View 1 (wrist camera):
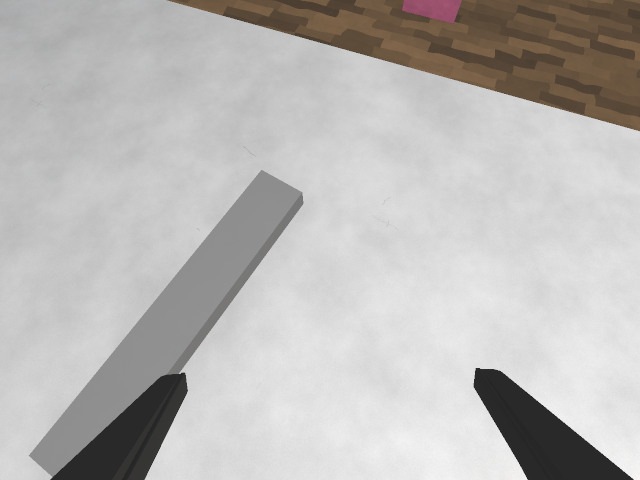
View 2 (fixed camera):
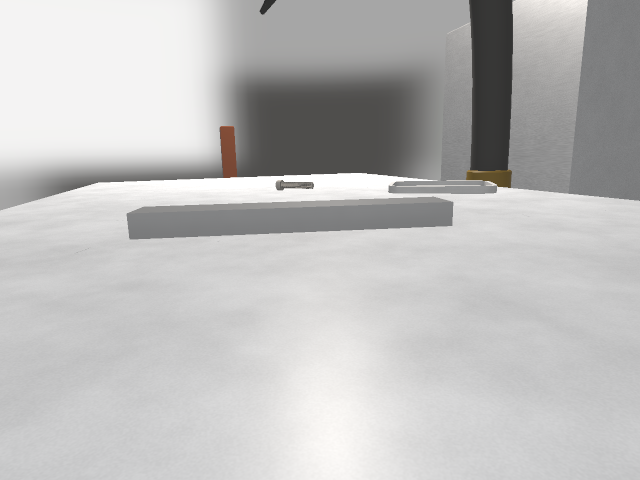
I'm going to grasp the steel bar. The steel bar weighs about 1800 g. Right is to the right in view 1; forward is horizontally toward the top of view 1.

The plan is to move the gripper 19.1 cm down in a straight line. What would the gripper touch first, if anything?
Nothing
